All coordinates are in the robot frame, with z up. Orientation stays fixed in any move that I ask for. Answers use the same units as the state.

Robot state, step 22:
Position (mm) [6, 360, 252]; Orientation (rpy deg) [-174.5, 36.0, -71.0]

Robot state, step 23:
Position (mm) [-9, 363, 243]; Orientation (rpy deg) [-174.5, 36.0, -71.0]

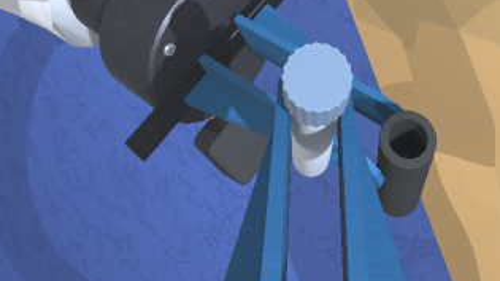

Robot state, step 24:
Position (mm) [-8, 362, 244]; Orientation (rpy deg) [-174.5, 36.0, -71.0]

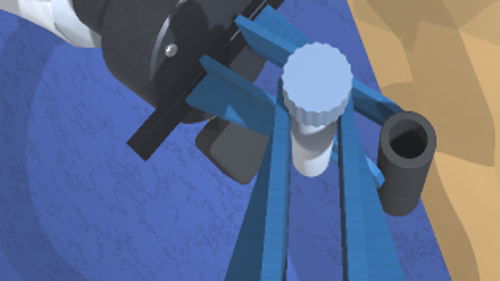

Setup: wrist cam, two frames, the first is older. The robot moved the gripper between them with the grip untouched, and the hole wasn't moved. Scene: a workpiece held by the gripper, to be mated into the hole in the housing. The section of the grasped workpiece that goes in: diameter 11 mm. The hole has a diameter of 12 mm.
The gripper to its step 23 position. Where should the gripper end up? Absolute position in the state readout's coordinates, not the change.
[-9, 363, 243]

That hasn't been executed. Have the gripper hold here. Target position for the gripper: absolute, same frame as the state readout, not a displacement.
[-8, 362, 244]
